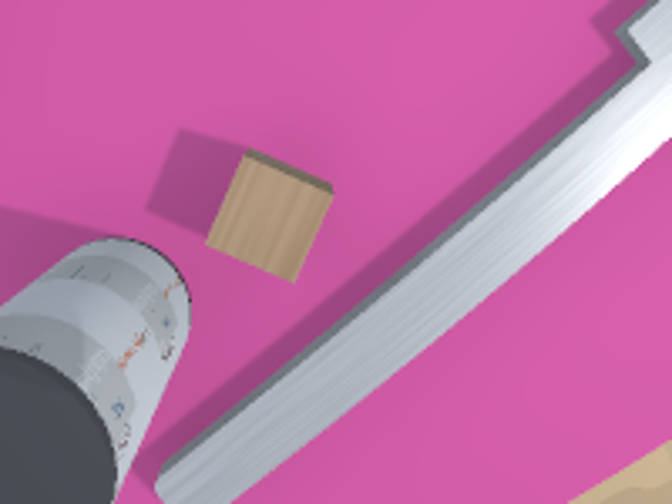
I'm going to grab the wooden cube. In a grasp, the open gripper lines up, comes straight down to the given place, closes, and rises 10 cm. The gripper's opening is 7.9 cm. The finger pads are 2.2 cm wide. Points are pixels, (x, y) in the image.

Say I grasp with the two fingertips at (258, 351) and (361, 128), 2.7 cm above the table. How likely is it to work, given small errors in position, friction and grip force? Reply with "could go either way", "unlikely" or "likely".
could go either way
